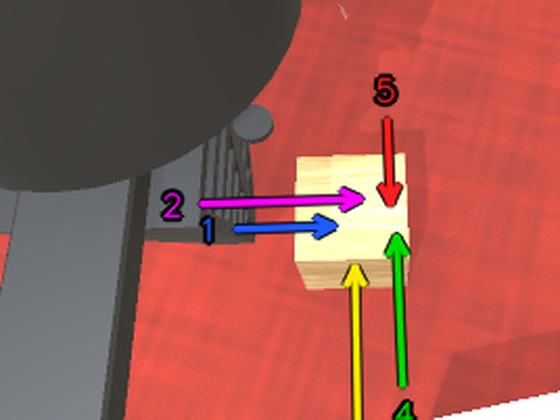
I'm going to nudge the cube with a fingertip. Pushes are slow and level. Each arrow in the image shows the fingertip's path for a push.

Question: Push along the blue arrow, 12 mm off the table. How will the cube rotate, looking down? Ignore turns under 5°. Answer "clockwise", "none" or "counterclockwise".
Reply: none
